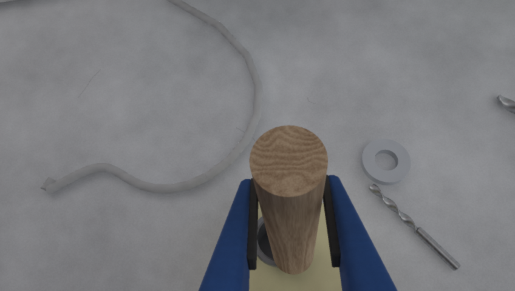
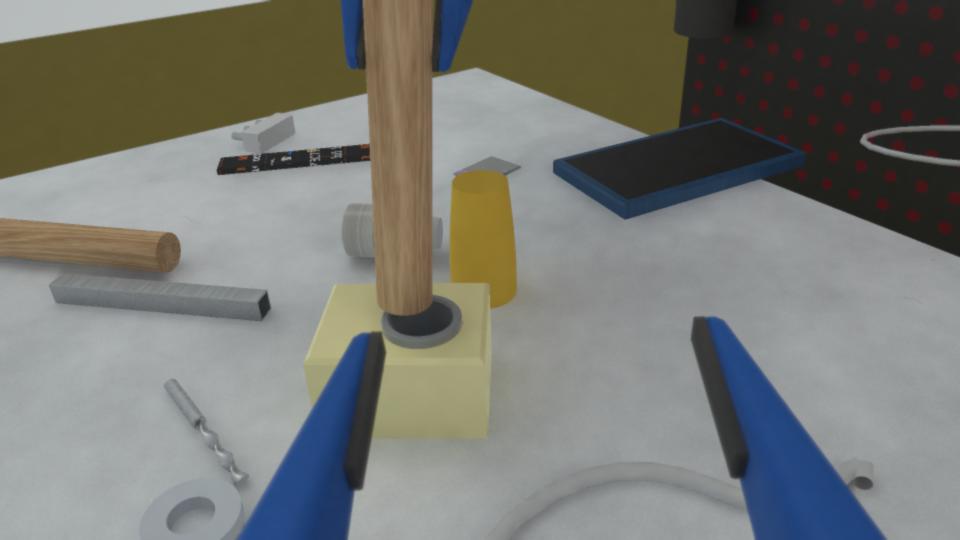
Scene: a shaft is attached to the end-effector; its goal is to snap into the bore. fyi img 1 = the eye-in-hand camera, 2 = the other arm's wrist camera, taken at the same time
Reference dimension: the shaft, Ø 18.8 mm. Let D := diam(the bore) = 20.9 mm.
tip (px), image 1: (293, 253)
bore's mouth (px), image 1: (279, 237)
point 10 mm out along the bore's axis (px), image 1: (280, 232)
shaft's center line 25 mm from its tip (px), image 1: (292, 240)
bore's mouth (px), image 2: (421, 315)
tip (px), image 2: (404, 299)
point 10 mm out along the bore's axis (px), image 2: (419, 290)
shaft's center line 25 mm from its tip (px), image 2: (403, 235)
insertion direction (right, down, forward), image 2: [0.04, 0.85, 0.52]
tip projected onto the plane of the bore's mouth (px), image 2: (405, 302)
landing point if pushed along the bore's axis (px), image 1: (293, 254)
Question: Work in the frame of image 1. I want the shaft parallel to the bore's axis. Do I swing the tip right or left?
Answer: left
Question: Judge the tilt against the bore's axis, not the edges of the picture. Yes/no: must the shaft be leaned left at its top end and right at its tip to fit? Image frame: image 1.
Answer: no
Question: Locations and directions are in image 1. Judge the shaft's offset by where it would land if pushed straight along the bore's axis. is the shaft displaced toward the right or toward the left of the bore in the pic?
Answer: toward the right
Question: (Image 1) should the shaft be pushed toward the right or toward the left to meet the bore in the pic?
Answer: toward the left
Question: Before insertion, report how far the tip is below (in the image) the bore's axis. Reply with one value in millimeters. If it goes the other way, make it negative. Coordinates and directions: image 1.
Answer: 8.0
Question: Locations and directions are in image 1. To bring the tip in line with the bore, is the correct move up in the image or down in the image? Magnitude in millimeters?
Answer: 8.0 mm up
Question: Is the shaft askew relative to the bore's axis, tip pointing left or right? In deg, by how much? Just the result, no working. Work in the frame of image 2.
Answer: 4° left
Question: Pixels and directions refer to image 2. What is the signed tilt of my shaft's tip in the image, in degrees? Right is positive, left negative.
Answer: -4°
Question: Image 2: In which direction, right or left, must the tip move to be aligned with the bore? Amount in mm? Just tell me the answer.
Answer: 5.0 mm right
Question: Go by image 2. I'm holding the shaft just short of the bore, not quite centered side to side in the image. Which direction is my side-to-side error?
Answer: Leftward.
